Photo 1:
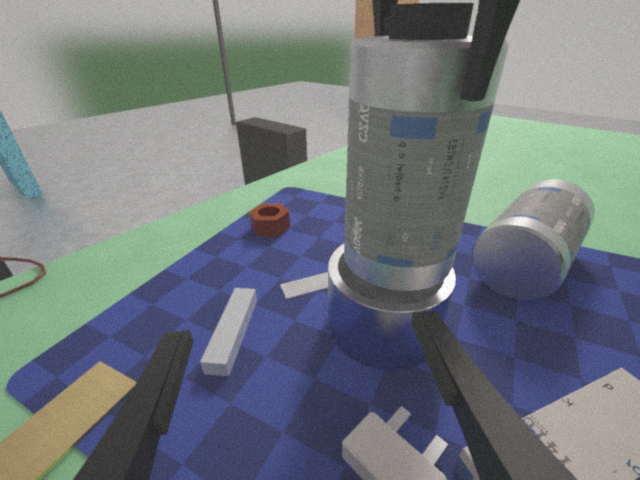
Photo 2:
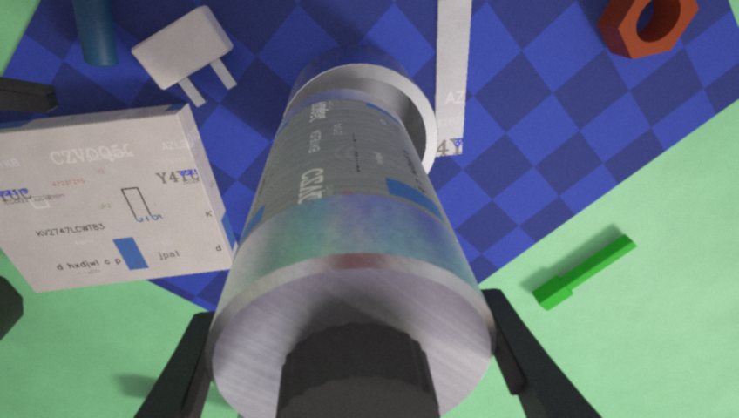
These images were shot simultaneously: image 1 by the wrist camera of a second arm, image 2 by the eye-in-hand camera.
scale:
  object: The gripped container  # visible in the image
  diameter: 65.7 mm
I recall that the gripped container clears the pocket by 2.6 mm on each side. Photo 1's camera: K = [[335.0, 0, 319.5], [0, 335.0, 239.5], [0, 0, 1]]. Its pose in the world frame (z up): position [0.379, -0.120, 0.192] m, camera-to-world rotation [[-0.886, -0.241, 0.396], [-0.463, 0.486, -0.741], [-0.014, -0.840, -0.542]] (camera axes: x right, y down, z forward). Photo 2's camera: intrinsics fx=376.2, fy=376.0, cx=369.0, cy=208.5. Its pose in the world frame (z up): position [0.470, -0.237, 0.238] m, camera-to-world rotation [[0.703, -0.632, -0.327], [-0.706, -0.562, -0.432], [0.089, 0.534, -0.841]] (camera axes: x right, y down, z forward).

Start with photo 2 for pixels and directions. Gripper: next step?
Move the gripped container 9.3 mm to the right and 3.1 mm away from the viewer. Then slide it straight in.

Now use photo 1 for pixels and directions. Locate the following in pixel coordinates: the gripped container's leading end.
[396, 257]

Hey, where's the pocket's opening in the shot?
[390, 267]

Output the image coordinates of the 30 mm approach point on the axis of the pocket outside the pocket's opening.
[394, 229]

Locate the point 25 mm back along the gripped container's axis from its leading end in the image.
[401, 223]

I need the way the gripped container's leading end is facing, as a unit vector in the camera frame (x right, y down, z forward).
[0.01, 0.84, 0.55]

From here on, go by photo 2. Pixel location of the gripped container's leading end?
[342, 155]

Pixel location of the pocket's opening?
[360, 146]

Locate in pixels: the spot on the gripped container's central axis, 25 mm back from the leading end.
[344, 179]

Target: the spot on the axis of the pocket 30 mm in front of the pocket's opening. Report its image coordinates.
[364, 172]

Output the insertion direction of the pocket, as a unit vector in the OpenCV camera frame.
[-0.09, -0.53, 0.84]

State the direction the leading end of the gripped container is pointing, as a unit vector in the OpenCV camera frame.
[-0.08, -0.53, 0.84]

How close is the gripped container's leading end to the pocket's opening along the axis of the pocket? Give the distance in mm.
15.0 mm

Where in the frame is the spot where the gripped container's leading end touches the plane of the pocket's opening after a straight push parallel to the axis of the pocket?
[342, 143]

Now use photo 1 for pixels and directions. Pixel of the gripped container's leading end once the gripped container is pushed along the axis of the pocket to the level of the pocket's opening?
[393, 276]
